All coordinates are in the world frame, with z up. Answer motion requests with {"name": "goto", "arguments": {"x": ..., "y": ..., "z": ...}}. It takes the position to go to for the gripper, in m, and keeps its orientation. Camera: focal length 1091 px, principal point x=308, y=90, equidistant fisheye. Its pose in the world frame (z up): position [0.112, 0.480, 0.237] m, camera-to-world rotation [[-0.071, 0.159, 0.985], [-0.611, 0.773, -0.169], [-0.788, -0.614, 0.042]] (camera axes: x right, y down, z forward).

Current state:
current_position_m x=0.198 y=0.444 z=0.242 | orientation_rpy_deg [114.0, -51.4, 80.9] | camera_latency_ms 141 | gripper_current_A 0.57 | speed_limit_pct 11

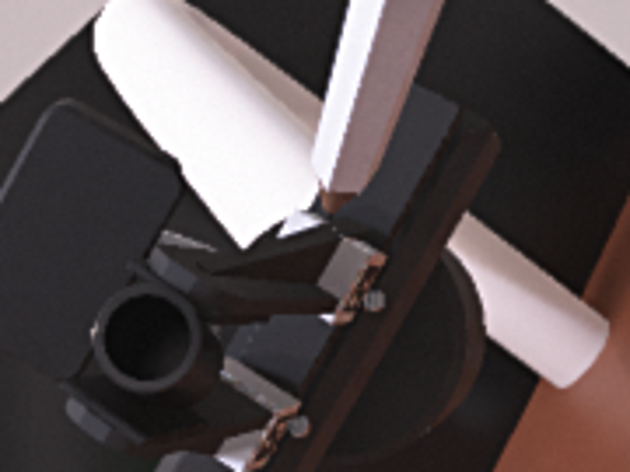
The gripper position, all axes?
x=0.198 y=0.444 z=0.242
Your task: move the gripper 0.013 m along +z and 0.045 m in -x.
{"name": "goto", "arguments": {"x": 0.153, "y": 0.444, "z": 0.255}}
